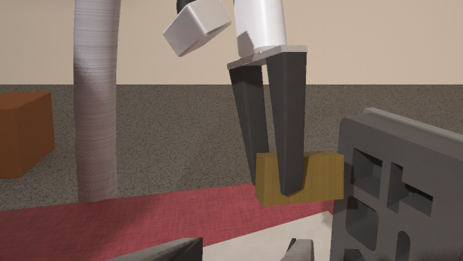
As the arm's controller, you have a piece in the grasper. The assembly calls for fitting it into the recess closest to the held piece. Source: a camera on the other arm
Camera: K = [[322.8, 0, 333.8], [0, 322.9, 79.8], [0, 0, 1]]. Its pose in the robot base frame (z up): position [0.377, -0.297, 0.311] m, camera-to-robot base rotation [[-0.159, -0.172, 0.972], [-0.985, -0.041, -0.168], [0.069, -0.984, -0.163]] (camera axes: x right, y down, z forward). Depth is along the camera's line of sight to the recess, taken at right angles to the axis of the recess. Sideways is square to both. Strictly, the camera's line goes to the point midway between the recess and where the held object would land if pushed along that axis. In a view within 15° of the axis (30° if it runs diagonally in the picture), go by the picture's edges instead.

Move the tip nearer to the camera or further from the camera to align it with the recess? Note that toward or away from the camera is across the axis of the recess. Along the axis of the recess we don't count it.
Nearer

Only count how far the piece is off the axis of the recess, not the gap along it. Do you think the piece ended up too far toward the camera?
No

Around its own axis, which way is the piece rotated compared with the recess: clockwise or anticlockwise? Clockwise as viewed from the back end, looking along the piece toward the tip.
Anticlockwise

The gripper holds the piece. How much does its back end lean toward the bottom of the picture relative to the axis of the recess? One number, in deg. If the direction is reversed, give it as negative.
-13.1

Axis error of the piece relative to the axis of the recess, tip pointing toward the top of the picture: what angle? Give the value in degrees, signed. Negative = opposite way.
-13.1

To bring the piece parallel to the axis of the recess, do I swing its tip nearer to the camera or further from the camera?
Further

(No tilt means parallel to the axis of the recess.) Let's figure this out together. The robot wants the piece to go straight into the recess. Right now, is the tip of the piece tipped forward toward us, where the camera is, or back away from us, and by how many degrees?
Forward toward us, 13.5 degrees.

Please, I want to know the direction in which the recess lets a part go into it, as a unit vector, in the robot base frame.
[0.53, -0.85, 0.00]

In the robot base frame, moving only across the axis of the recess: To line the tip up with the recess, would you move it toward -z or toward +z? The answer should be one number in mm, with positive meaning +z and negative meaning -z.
-1.6

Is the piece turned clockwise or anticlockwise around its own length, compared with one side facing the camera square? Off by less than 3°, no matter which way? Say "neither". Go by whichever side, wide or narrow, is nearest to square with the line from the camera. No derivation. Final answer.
Clockwise

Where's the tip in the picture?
(335, 173)

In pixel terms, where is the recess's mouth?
(365, 172)

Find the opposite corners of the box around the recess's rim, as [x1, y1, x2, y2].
[350, 147, 382, 199]

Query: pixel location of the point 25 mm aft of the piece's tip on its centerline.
(309, 174)

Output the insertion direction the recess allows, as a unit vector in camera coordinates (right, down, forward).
[0.75, -0.06, 0.66]

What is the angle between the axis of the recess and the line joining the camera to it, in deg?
46.9

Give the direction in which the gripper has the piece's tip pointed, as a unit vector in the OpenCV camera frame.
[0.91, 0.06, 0.40]

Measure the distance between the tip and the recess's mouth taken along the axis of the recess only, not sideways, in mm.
27.7

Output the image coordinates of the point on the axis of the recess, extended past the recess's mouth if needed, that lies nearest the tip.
(344, 180)

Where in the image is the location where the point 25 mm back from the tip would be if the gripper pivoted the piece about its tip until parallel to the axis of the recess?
(313, 180)

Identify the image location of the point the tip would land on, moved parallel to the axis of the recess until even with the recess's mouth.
(356, 166)
